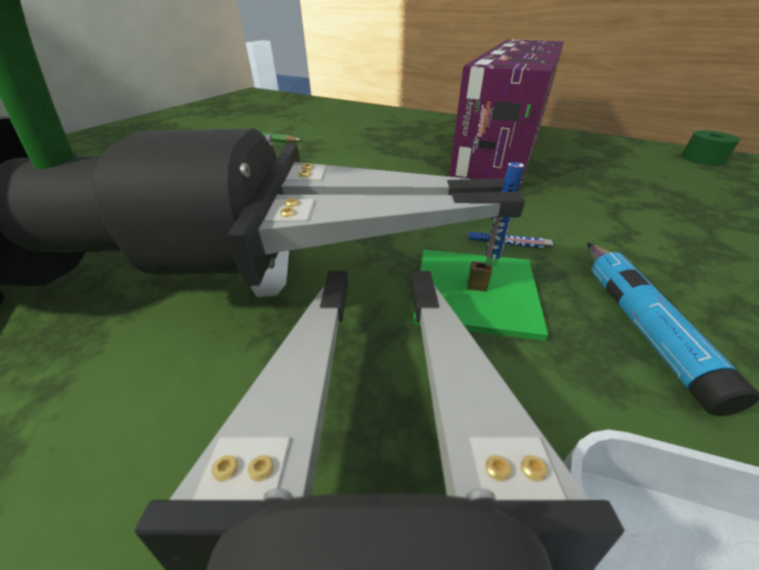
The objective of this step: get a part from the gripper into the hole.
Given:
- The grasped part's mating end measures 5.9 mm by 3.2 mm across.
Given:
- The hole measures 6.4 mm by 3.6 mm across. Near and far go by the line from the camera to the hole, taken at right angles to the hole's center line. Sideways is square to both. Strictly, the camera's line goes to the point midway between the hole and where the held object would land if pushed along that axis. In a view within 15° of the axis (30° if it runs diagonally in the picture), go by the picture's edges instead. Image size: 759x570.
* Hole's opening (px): x=481, y=265
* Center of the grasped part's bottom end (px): x=490, y=264
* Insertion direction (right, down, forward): [0.01, 0.76, 0.65]
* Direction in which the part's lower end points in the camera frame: [0.01, 0.75, 0.66]
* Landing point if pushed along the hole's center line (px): x=490, y=266
